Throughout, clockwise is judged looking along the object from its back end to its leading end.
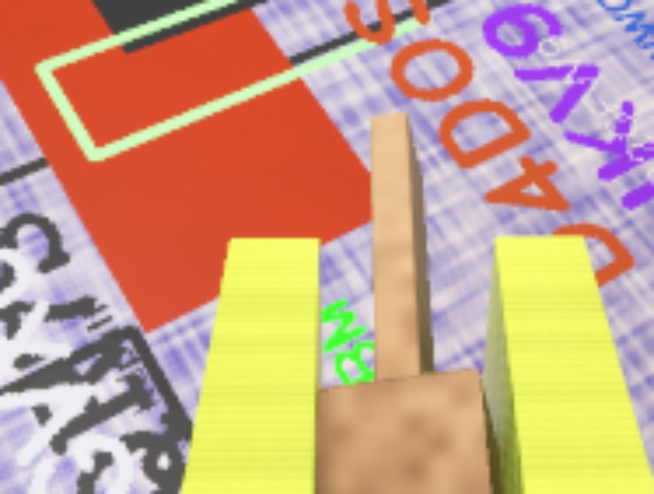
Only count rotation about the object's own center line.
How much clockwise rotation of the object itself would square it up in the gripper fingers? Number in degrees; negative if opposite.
11
